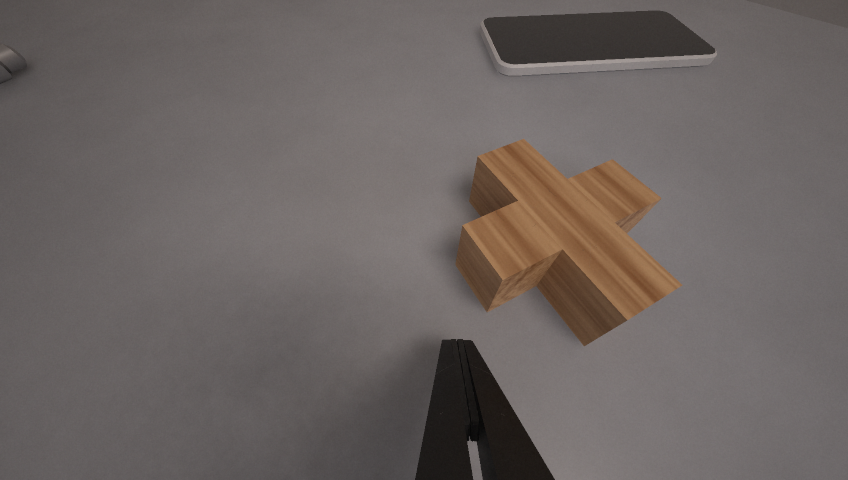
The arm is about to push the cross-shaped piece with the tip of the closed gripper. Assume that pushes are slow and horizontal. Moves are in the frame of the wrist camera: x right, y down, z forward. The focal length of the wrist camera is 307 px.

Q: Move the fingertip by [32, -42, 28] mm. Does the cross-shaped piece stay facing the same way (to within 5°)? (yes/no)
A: no

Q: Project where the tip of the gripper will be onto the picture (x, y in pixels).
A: [527, 220]

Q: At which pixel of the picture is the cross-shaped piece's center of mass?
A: [551, 233]
